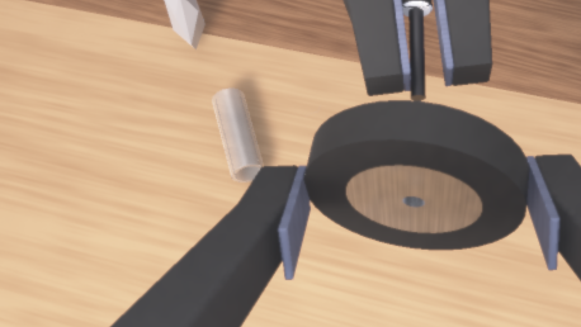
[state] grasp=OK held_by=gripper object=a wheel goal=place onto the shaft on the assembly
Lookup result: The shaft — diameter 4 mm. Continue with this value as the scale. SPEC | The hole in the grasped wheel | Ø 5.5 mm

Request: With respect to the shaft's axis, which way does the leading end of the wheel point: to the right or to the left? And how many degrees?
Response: 9° right
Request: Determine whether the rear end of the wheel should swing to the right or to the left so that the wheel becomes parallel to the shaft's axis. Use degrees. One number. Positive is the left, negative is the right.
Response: -9
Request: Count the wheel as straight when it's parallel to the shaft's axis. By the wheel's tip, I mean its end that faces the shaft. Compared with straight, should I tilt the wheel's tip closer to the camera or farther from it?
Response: Closer to the camera.
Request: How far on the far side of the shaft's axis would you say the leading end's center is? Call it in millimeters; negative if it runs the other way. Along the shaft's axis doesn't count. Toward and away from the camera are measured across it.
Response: -0.3
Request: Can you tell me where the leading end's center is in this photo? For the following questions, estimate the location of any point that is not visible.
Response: x=419, y=163
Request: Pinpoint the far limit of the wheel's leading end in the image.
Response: x=416, y=213
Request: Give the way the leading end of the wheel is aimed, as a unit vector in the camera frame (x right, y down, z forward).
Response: [0.15, -0.88, 0.46]
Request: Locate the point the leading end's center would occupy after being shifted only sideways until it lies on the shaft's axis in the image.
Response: x=419, y=163
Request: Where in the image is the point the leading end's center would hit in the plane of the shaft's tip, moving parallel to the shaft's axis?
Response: x=418, y=97
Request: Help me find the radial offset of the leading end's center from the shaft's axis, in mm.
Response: 0.4
